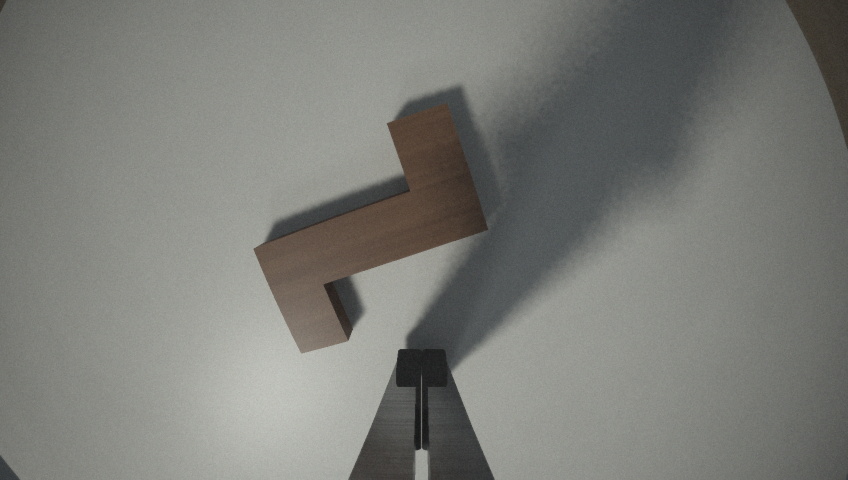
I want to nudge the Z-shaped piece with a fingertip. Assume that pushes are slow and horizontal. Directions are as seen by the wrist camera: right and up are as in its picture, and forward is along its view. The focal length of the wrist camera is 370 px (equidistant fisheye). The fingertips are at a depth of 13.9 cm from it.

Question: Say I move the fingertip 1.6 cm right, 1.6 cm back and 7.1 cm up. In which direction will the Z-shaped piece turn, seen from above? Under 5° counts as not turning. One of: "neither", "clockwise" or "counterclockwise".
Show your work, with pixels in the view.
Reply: The push goes from (421, 369) to (470, 180).
In the view, it goes mostly up.
The center of mass is at (366, 236).
The push's line passes right of the center of mass.
Pushing up, right of the center of mass, turns it counterclockwise.
Answer: counterclockwise

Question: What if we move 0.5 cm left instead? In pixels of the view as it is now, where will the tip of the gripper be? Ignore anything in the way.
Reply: (409, 368)

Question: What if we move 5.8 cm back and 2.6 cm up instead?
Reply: (420, 347)

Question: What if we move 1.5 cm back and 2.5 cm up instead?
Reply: (421, 316)
